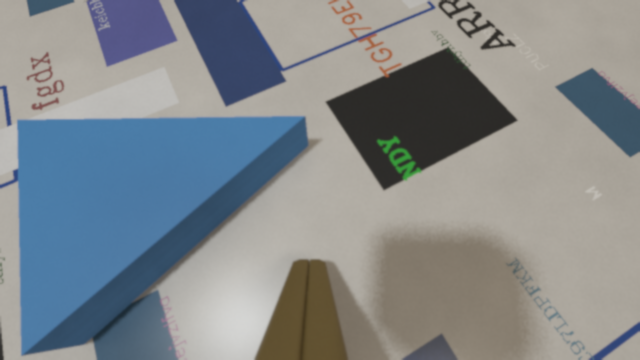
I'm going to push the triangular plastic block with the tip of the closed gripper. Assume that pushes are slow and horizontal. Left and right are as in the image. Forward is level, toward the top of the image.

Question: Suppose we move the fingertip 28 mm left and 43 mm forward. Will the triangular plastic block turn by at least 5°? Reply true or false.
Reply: true

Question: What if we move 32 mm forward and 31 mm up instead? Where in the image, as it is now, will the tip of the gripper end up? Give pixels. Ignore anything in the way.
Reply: [305, 114]

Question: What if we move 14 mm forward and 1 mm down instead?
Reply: [310, 221]

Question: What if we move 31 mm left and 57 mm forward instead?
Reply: [231, 109]
